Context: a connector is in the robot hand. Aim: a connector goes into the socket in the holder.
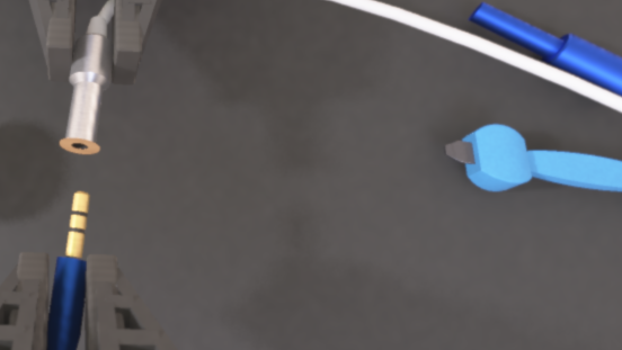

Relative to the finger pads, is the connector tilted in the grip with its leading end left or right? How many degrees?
7° right
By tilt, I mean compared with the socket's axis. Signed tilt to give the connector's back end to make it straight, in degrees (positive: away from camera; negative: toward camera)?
-6°
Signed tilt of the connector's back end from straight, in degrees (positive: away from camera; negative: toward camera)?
+6°
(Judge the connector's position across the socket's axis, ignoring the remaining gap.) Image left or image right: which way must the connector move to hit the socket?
Image left
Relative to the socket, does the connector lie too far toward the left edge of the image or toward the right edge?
It lies too far toward the right edge.
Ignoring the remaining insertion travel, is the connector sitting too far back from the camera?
Yes.
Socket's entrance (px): (79, 146)
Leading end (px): (82, 192)
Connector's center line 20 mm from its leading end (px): (69, 290)
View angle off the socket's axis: 69°
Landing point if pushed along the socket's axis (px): (88, 151)
